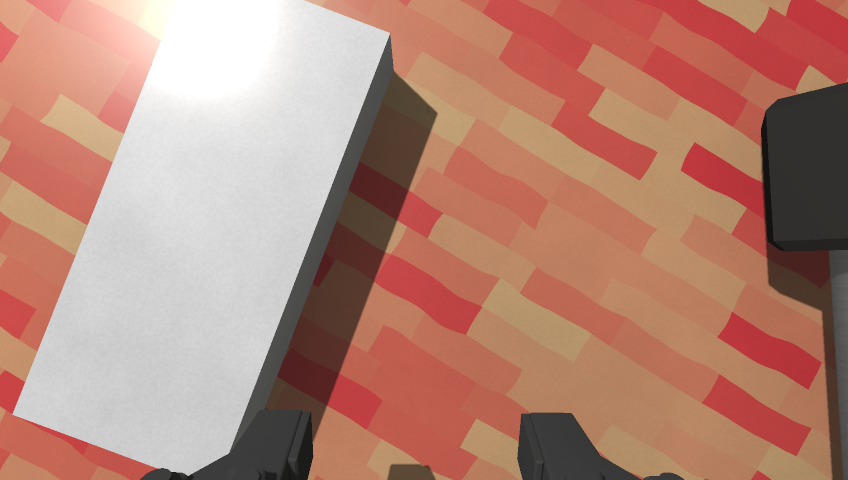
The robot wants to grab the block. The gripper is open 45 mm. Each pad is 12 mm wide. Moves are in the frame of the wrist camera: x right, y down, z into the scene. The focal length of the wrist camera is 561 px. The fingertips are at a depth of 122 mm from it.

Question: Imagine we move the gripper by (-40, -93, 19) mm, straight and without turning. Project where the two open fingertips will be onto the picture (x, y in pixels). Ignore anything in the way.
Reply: (166, 35) and (346, 39)

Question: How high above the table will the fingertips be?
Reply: 39 mm

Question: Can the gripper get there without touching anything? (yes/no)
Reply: yes
